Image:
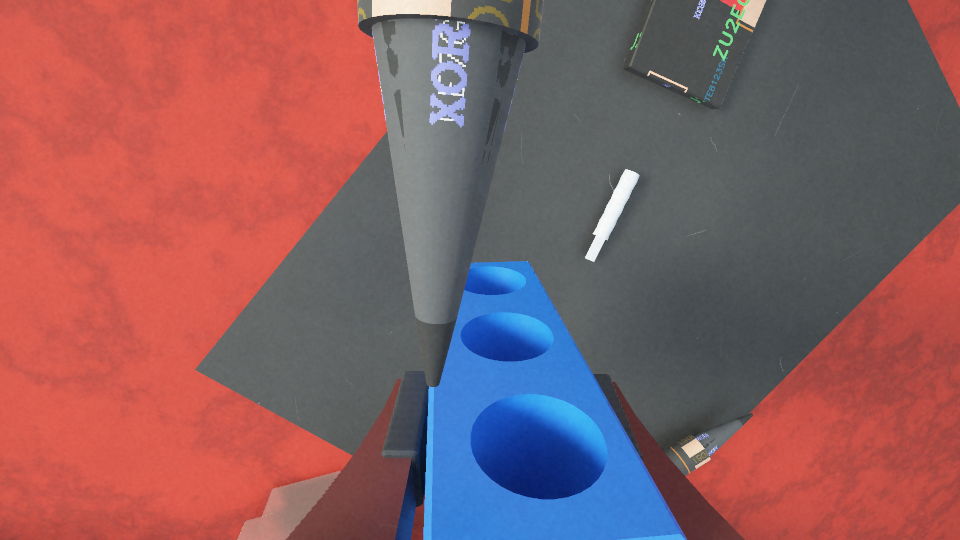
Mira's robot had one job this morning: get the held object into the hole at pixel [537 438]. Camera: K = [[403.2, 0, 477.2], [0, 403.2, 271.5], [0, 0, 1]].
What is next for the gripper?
Tilt the held object's rear end 4° left and 3° toward the camera, pivoting on its leading end. Move the held object 13 mm right and 1 mm away from the camera. Then slide it straight in.
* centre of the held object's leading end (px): (432, 383)
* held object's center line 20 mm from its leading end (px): (441, 217)
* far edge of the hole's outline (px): (531, 394)
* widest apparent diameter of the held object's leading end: 13 px
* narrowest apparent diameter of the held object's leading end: 8 px
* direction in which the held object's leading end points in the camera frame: [-0.08, 0.94, 0.33]

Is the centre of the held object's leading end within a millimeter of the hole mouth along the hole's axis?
no
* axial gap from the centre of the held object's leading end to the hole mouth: 10 mm
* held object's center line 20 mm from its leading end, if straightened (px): (424, 219)
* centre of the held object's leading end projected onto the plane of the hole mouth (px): (436, 444)
